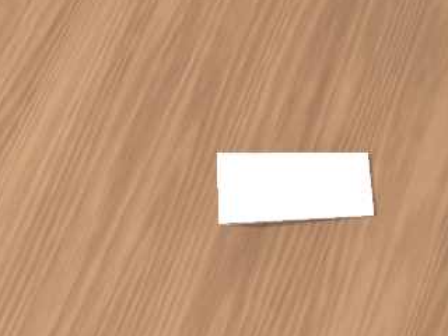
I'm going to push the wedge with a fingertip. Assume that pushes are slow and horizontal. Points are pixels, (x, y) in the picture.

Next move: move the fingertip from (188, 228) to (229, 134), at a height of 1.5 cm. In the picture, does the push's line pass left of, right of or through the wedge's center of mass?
Left of it

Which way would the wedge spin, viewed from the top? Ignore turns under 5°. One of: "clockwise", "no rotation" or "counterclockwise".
clockwise
